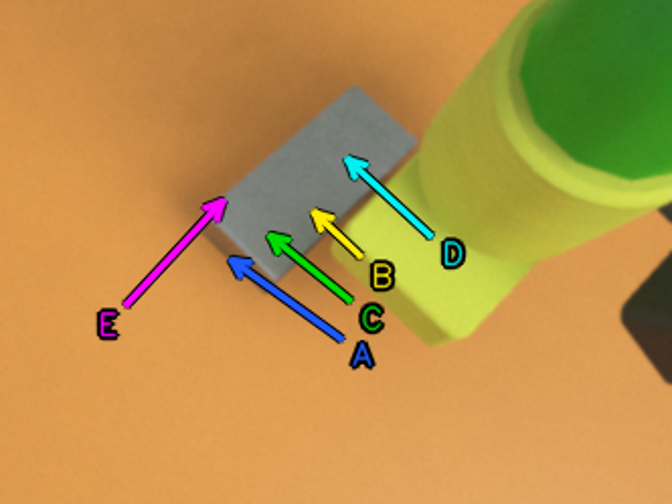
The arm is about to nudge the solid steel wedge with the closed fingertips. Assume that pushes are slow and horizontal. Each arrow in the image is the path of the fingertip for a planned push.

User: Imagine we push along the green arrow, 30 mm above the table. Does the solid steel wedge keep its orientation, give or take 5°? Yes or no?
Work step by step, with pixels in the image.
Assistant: The push goes from (349, 300) to (270, 235).
In the image, it goes mostly left.
The center of mass is at (292, 202). Projected to the push's height, it's at (297, 192).
The push's line passes below the center of mass.
Pushing left, below the center of mass, turns it clockwise.
Answer: No
